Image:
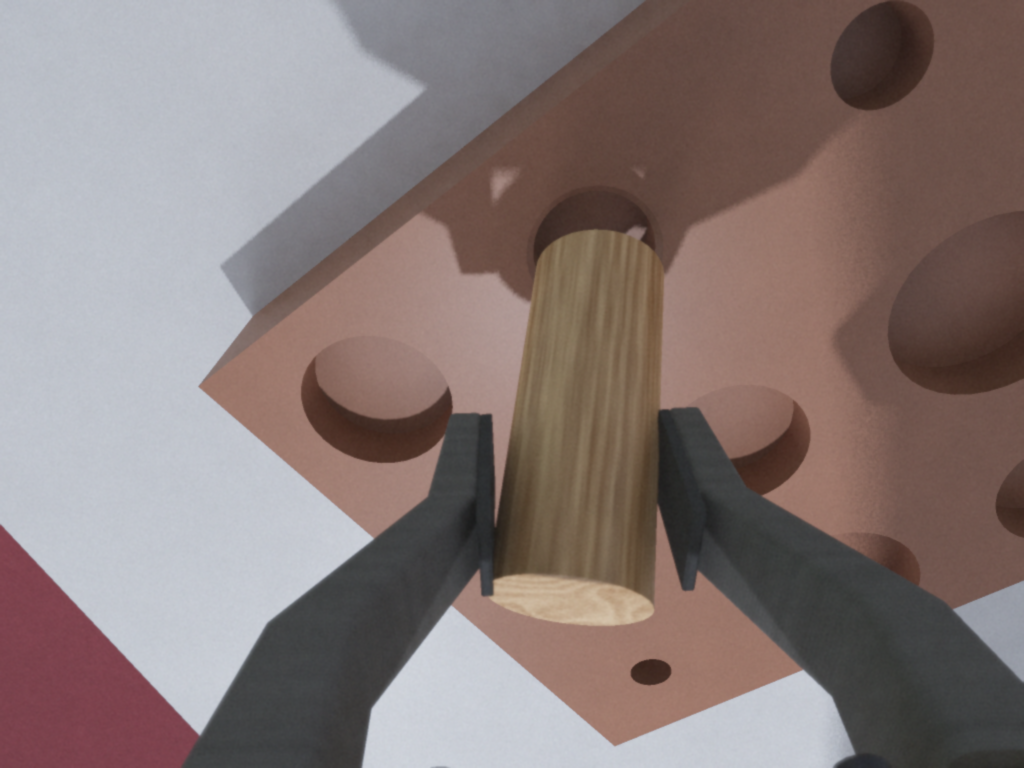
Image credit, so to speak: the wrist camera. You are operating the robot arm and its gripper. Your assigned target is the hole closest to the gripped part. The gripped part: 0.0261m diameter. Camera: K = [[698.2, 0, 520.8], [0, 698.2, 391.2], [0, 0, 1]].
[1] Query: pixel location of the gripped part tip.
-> (599, 276)
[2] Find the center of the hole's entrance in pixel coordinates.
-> (594, 254)
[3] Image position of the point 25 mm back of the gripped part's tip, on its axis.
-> (589, 377)
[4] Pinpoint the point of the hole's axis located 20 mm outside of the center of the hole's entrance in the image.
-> (602, 290)
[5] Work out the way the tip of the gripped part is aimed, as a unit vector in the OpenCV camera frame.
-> [0.13, -0.84, 0.52]
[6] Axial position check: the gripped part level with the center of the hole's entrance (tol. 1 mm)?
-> no
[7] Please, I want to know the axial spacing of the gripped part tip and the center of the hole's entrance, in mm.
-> 12
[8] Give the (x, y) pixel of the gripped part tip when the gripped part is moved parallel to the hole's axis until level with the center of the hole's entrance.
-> (594, 254)
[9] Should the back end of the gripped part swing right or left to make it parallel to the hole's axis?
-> right
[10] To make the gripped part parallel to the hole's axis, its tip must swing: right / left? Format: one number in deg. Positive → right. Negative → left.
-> -13
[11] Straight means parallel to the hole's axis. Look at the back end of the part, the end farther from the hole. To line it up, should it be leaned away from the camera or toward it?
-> Toward it
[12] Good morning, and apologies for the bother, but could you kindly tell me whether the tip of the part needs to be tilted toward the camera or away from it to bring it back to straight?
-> Away
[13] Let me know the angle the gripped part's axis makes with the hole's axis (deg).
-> 27
